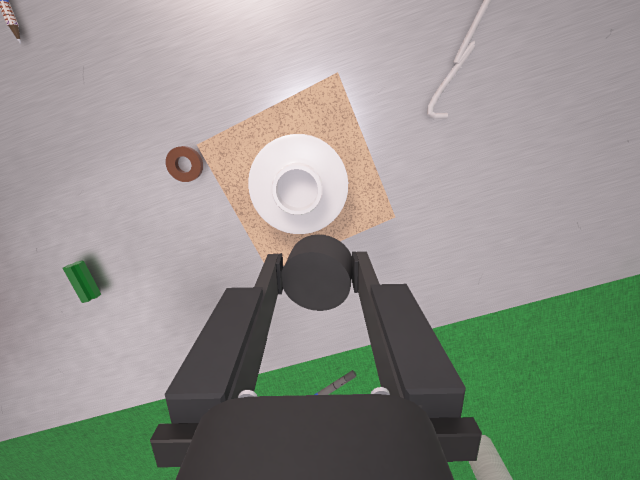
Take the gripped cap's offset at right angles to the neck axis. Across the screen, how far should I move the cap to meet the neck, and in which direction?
22 mm to the left
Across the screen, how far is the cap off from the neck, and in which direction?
22 mm to the right
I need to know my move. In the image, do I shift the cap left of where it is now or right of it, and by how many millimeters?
Left of it, 22 mm
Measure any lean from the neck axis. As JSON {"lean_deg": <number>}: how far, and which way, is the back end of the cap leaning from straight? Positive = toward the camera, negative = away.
{"lean_deg": -9.5}
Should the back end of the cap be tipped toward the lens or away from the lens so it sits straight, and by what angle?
Toward the lens, 9.5°
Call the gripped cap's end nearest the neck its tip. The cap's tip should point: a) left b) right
a
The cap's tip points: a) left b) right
b
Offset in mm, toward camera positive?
-41 mm
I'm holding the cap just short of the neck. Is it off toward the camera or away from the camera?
It's off away from the camera.
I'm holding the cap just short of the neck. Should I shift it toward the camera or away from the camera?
I should shift it toward the camera.
